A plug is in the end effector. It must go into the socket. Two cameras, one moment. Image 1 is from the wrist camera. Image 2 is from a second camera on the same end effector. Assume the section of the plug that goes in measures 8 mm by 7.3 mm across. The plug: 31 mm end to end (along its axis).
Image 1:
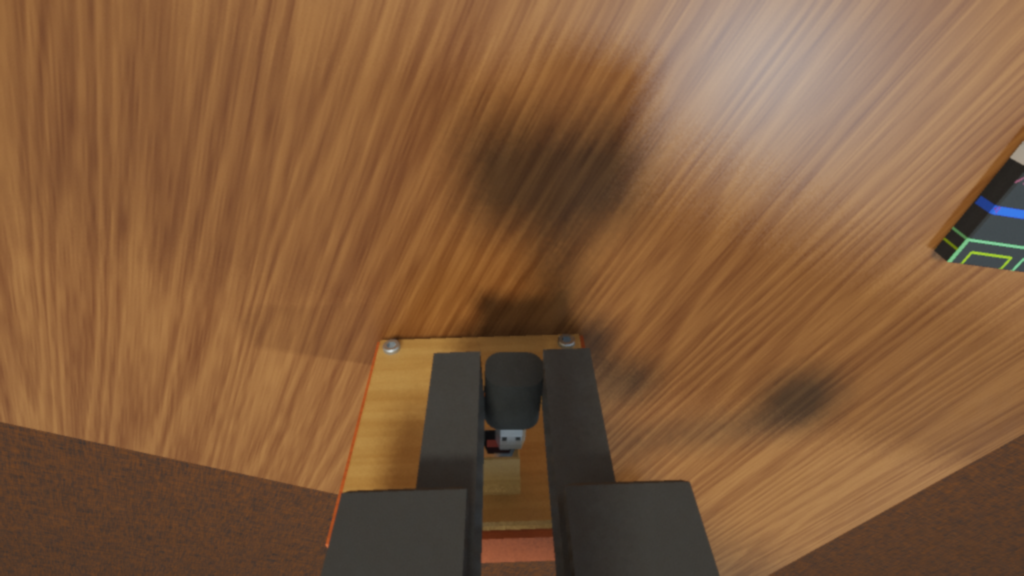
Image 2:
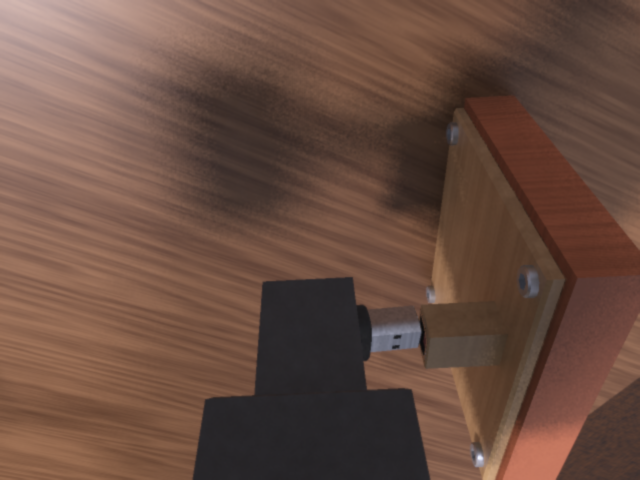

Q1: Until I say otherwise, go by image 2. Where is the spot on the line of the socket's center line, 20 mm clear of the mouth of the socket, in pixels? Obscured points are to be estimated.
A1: (340, 340)
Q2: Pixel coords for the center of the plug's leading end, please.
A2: (416, 327)
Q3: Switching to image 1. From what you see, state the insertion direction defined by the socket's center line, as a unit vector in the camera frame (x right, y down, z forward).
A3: [0.02, 0.78, 0.63]
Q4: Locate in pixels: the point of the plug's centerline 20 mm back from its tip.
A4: (512, 395)
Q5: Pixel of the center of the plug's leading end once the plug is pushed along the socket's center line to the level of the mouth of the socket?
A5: (510, 441)
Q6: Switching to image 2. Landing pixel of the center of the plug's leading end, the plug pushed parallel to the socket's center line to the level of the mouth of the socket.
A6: (423, 327)
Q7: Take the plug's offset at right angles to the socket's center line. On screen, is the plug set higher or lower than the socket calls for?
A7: higher
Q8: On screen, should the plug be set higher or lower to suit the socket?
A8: lower
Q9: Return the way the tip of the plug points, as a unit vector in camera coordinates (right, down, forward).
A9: [0.99, -0.08, 0.10]
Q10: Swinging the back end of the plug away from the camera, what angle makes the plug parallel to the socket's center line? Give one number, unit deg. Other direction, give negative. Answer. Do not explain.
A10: 6
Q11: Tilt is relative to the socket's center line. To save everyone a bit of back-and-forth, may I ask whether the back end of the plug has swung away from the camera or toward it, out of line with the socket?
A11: Toward
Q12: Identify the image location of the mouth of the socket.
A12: (422, 336)
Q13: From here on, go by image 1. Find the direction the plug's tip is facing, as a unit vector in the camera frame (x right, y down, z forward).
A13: [-0.03, 0.71, 0.70]
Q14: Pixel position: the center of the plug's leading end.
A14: (510, 437)
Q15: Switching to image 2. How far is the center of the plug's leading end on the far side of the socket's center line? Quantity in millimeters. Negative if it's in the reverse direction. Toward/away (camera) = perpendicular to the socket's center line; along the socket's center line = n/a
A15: -2.4
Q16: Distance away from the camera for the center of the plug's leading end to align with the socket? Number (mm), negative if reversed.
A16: 2.4
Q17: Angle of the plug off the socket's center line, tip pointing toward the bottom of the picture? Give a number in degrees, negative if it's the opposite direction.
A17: -3
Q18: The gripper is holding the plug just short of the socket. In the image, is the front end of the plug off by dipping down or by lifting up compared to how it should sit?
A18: up
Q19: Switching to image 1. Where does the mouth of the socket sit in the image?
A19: (498, 441)
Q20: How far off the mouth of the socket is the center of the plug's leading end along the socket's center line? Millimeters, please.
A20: 1.8 mm
